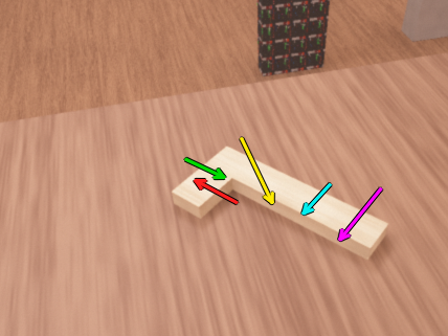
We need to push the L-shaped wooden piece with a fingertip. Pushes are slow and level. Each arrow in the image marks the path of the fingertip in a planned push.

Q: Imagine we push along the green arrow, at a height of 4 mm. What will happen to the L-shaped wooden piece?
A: It slides along with almost no turn.
